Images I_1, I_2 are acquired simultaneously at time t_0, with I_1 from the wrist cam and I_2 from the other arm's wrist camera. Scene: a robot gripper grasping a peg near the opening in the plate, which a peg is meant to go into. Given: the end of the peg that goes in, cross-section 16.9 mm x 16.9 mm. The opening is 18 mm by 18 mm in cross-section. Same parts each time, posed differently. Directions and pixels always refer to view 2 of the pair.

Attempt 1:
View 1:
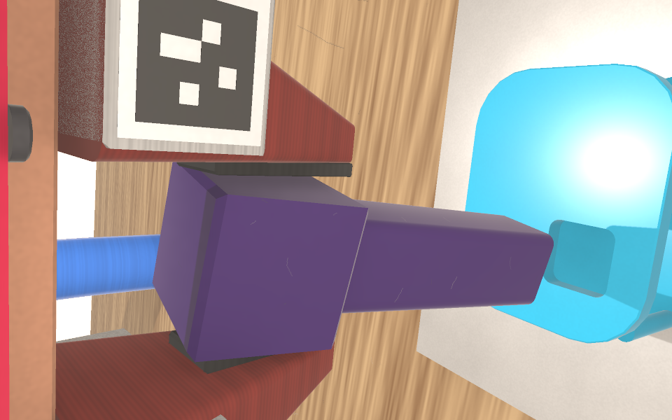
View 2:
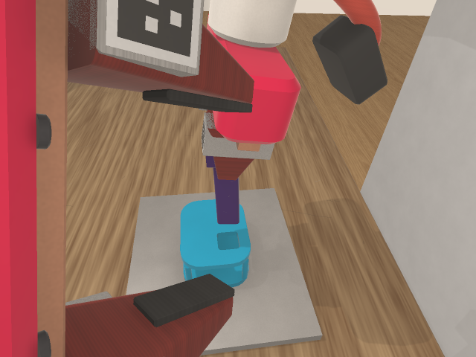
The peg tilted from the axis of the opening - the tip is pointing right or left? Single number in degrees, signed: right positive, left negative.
2.8

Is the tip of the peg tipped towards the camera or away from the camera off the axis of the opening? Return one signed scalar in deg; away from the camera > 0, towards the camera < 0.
-4.3

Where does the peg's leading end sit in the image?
[228, 216]

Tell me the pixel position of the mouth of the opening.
[228, 240]

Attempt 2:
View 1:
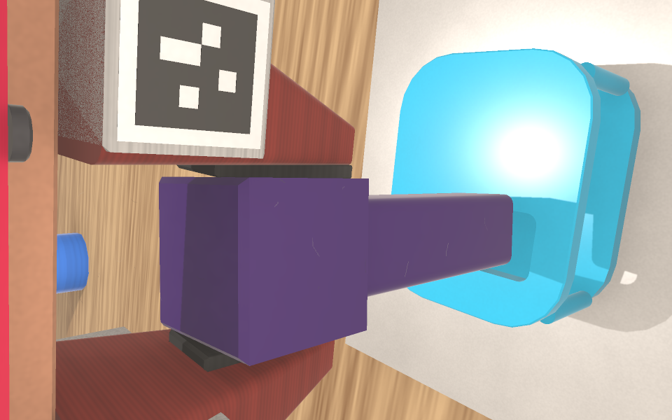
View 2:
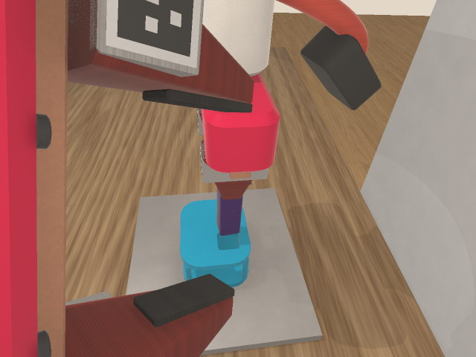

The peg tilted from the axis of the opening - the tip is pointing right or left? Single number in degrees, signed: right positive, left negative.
-1.1

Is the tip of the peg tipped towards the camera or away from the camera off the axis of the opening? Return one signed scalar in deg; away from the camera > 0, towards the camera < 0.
-0.3

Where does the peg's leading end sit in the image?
[228, 226]

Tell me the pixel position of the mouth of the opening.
[228, 240]

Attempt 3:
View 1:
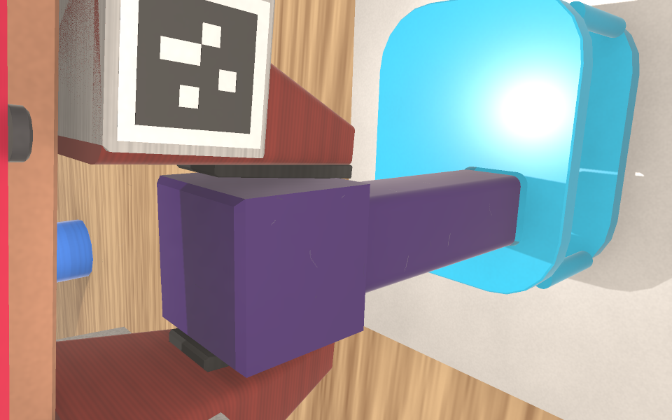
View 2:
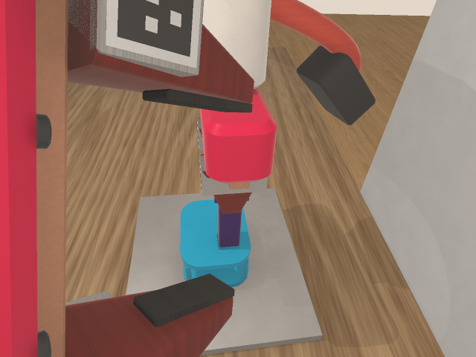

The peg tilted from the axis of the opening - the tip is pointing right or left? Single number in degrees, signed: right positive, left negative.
-0.3

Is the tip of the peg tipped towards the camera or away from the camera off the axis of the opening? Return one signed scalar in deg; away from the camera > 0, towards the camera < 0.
-0.1

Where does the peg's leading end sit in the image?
[228, 238]

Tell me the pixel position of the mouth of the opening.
[228, 240]

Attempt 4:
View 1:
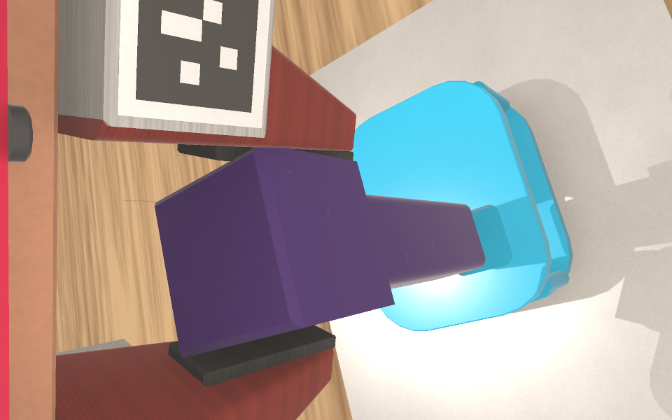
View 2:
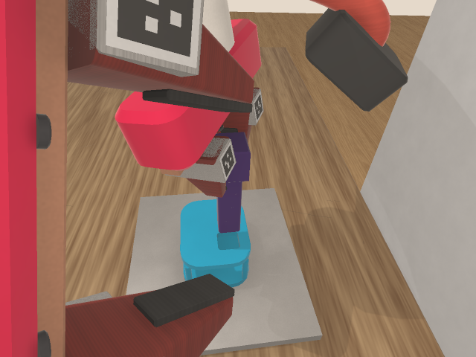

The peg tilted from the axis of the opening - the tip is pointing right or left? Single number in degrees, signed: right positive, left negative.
0.4

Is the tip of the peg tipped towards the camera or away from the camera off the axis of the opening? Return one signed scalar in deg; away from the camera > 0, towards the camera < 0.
0.0

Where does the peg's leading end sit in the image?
[228, 223]

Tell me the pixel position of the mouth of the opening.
[228, 240]

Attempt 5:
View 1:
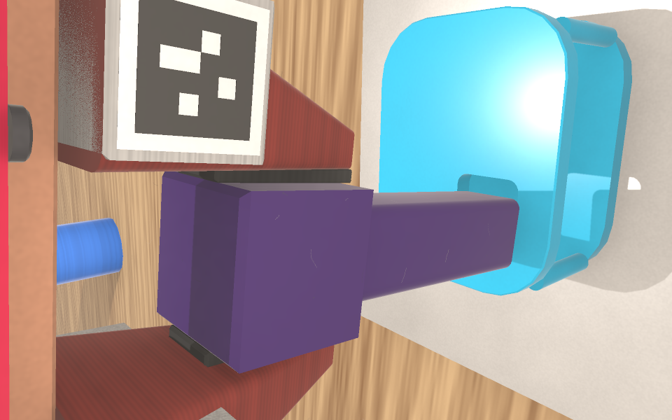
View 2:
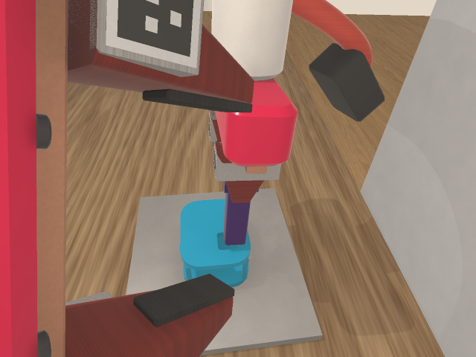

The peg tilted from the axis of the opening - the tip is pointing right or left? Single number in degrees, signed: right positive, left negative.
-2.1

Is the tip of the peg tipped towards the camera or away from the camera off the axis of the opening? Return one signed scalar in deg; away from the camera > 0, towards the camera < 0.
-6.6

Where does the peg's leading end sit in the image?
[234, 237]

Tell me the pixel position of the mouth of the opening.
[228, 240]

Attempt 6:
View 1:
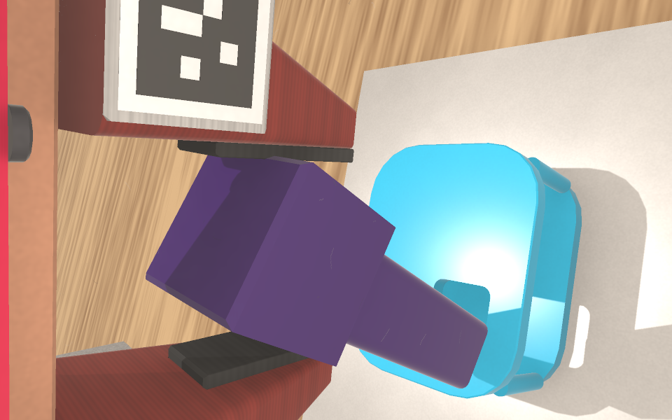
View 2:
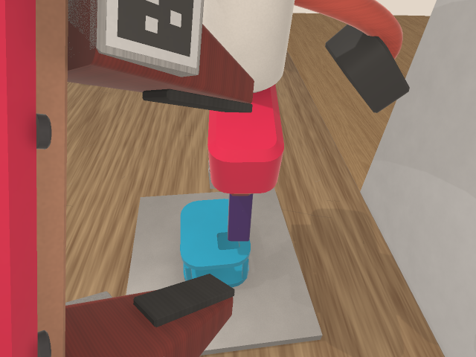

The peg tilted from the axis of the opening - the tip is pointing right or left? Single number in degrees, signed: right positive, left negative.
-0.6

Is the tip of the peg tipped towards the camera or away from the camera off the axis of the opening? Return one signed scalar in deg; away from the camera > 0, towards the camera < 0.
-14.3

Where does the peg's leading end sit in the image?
[238, 234]

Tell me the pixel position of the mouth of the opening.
[228, 240]
